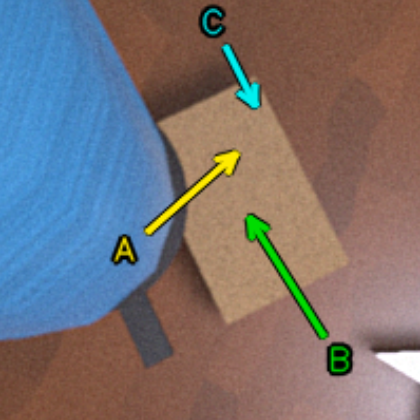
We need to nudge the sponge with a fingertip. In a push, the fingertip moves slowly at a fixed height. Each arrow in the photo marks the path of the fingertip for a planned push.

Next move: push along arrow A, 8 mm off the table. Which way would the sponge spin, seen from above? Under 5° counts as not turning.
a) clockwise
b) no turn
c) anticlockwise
a
